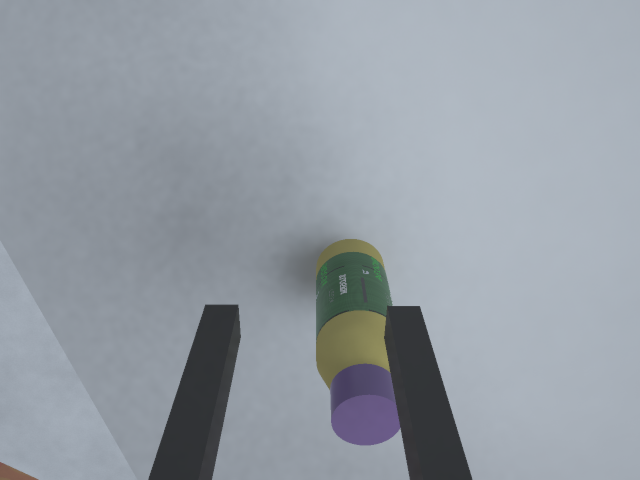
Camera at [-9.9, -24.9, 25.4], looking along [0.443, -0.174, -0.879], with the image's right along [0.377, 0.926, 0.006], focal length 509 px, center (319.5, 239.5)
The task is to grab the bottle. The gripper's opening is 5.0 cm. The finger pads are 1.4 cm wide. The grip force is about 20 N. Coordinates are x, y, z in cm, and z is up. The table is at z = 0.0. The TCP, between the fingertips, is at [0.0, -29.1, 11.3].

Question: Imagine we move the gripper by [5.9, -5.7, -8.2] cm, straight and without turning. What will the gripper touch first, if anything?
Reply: The bottle

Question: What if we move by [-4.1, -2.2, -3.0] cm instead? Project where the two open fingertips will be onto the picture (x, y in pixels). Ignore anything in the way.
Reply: [147, 203] and [283, 205]

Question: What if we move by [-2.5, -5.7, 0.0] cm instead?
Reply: [57, 315] and [204, 316]

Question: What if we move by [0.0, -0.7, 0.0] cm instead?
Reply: [222, 325] and [366, 326]

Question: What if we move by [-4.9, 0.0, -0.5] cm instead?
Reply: [171, 190] and [332, 192]

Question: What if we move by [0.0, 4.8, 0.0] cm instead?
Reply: [370, 274] and [522, 276]

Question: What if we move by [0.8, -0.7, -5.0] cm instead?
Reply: [249, 268] and [362, 269]

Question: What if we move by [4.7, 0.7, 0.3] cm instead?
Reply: [310, 409] and [442, 410]

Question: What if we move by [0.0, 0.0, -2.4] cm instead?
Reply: [248, 281] and [377, 282]
